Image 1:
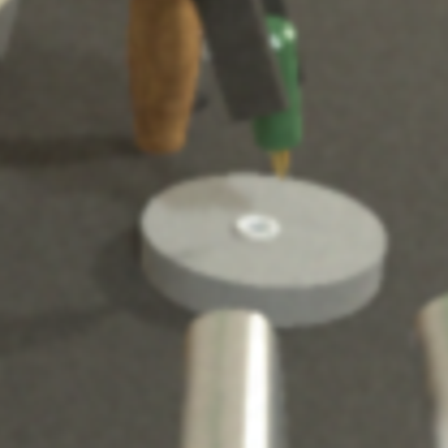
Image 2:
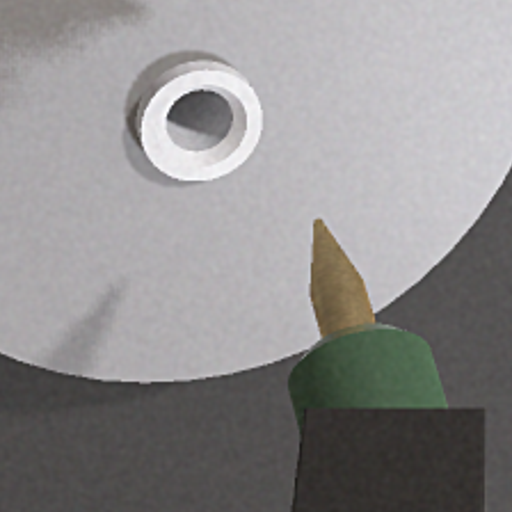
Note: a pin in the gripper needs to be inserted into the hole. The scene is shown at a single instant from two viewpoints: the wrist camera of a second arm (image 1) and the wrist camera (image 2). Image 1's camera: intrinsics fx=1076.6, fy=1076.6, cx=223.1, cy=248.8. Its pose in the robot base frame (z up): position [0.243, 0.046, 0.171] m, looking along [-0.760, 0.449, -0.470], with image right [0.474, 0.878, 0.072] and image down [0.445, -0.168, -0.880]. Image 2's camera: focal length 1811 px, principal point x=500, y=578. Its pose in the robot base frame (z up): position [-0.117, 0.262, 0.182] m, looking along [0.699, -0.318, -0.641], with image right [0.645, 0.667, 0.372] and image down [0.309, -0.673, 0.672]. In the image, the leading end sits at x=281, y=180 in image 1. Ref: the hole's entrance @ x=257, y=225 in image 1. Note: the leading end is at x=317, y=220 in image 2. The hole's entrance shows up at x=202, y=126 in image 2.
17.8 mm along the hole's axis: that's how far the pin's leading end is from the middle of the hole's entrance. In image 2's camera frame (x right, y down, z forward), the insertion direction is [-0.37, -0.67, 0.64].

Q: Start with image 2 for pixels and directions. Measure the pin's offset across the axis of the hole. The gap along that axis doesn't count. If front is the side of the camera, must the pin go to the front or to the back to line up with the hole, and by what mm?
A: To the front, 4.1 mm.
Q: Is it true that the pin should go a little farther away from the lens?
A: No
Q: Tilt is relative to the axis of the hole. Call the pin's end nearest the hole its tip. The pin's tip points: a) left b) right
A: b
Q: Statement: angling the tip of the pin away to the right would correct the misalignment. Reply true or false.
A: false
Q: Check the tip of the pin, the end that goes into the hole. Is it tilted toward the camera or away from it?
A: Toward the camera
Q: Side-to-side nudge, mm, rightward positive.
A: -5.8 mm
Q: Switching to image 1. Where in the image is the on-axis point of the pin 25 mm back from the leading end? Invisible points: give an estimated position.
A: x=275, y=118
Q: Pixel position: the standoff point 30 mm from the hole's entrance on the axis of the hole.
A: x=265, y=138
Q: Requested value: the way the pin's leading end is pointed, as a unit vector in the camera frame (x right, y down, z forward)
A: [0.11, 0.69, 0.71]
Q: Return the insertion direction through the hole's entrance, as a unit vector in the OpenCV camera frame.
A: [-0.07, 0.88, 0.47]
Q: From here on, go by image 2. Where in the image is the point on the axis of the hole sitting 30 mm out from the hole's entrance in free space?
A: x=286, y=289
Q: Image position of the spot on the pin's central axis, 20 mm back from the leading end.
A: x=365, y=388
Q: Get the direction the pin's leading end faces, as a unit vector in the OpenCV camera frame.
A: [-0.27, -0.89, 0.38]
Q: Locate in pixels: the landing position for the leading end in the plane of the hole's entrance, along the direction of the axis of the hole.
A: x=266, y=130
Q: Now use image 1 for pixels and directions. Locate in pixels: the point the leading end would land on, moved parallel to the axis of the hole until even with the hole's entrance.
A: x=276, y=231
